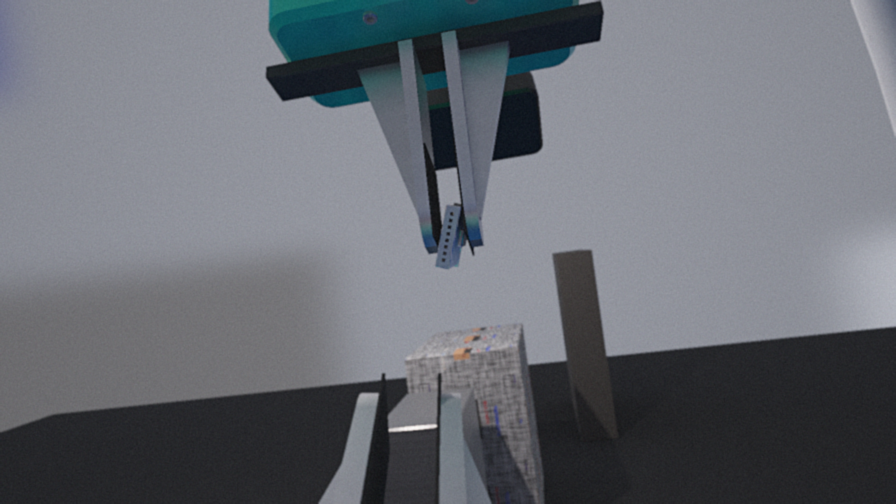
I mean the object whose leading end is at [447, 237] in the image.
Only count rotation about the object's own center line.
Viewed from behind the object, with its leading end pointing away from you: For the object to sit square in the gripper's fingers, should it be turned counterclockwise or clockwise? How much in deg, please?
clockwise, 20°
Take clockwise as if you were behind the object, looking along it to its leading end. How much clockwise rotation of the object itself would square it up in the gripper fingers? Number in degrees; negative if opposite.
20
